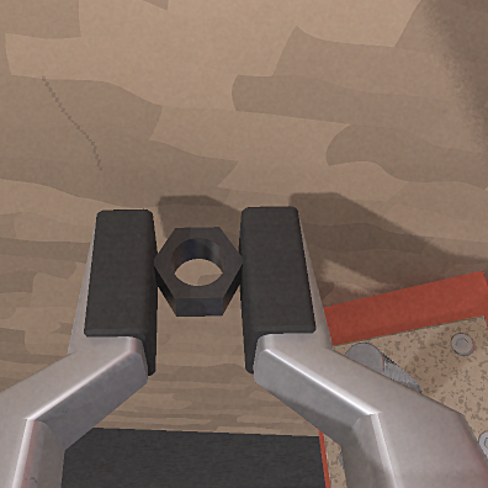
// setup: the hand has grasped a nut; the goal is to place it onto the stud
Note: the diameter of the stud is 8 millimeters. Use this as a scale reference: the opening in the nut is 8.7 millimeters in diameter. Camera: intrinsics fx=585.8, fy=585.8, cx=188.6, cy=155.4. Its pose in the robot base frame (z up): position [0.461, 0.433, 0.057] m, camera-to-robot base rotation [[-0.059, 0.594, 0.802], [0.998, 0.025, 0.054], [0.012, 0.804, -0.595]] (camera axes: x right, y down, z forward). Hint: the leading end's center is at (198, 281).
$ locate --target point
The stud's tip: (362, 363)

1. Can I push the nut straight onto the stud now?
No. Swing the nut's back end 31.2° to the left and 3.9° toward the bottom of the picture, pivoting on its leading end. Shift the nut 16.7 mm to the right and 8.9 mm toward the bottom of the picture. Then push it straight on.

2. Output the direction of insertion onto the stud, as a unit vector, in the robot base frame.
[0.81, 0.59, 0.00]

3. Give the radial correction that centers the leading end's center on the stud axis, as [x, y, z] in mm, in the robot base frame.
[-9.7, 13.4, 9.1]

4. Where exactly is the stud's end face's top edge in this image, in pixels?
(359, 342)

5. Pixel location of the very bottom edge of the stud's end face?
(366, 385)

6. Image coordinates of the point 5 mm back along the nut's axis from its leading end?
(198, 266)

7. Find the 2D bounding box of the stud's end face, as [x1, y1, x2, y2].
[342, 342, 384, 385]

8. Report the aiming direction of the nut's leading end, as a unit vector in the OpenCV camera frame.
[0.02, 0.64, 0.77]

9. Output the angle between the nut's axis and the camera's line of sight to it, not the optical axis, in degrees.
27.9°

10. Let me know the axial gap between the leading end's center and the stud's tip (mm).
29.6 mm

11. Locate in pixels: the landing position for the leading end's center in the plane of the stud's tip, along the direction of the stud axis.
(275, 332)

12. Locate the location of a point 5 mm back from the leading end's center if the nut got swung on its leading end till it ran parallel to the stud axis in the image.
(182, 270)
